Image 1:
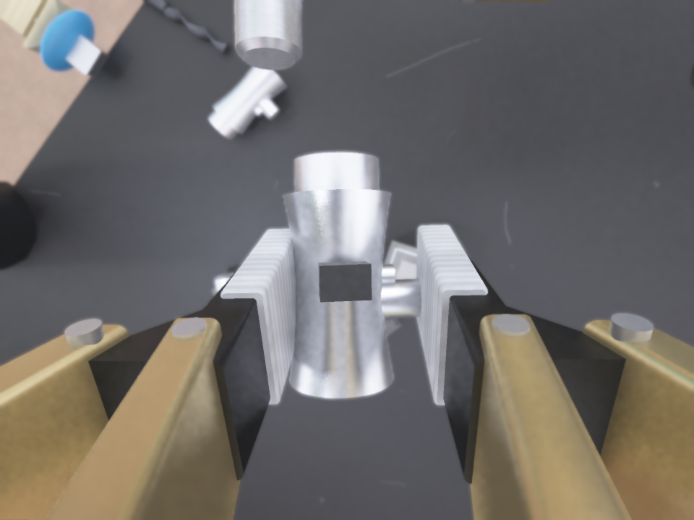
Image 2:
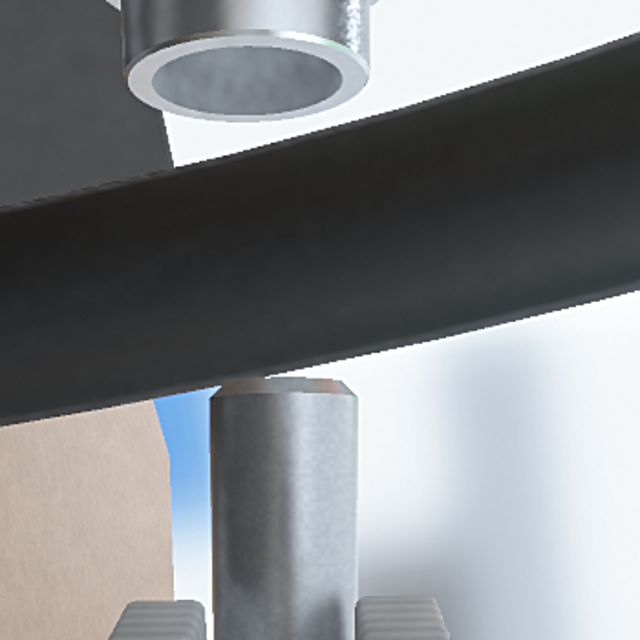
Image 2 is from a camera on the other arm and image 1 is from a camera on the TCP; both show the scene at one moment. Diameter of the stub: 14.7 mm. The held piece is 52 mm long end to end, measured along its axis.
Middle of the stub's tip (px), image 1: (269, 59)
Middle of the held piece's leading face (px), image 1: (336, 160)
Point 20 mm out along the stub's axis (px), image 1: (270, 149)
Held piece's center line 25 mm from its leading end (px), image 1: (339, 267)
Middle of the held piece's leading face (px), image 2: (247, 84)
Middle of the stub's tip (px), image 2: (283, 382)
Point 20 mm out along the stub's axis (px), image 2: (282, 165)
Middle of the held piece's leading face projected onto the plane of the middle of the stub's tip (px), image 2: (250, 366)
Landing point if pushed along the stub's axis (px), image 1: (335, 63)
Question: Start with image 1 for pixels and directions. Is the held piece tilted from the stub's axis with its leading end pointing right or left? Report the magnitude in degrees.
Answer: 1 degree left
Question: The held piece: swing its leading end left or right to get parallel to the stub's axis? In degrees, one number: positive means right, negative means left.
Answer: +1
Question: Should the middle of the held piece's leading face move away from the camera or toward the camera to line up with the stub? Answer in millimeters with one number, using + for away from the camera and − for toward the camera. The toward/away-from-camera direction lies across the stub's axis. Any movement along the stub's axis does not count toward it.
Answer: -0.3
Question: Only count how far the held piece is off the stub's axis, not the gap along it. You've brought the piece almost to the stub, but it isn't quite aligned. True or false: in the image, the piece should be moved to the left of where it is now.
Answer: True
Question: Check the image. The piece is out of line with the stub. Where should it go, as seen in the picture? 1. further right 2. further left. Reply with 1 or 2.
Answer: 2
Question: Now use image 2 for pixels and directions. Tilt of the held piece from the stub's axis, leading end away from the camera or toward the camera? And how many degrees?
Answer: 1 degree away
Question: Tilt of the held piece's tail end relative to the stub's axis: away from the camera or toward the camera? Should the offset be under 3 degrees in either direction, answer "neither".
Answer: neither
